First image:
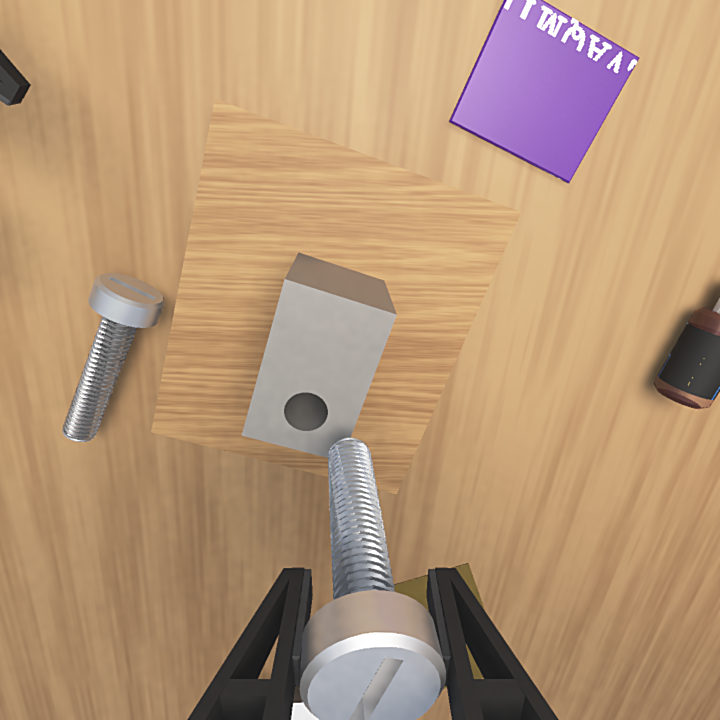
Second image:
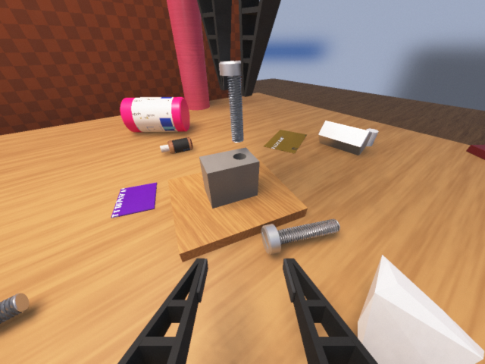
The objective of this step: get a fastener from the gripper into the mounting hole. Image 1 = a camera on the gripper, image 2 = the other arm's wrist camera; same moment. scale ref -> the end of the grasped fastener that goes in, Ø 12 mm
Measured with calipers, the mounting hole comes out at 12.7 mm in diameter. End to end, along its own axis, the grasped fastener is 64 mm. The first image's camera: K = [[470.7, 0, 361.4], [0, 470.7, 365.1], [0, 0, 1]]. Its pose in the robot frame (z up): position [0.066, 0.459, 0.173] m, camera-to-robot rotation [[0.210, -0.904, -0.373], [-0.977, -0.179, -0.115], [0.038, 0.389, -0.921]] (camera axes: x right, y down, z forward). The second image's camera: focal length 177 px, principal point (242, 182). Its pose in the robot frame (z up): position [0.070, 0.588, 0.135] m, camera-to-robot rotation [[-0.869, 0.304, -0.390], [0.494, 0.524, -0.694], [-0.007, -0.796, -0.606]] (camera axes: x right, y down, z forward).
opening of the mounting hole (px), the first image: (306, 412)
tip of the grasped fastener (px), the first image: (349, 454)
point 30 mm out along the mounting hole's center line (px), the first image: (296, 474)
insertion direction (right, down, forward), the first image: [-0.04, -0.39, 0.92]
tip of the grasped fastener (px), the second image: (237, 140)
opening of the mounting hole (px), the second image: (239, 156)
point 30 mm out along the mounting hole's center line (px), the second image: (239, 125)
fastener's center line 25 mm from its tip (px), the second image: (236, 114)
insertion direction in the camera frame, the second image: [0.01, 0.80, 0.61]
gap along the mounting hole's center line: 9.5 mm
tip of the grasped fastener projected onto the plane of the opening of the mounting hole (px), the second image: (238, 149)
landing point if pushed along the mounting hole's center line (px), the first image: (348, 436)
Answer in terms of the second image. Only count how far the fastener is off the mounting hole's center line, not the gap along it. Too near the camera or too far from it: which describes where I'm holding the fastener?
Too far from it.
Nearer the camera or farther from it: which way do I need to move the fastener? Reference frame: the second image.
Nearer the camera.
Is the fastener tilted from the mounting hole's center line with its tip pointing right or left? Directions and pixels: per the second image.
right
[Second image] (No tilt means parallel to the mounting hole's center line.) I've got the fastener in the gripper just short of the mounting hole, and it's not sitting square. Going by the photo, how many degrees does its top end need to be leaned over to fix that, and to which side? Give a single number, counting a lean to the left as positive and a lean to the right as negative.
-2°
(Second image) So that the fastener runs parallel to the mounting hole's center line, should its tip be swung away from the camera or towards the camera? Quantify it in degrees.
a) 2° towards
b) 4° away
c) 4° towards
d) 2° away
d
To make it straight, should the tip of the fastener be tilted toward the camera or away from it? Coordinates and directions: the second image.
The tip should be tilted 2° away from the camera.
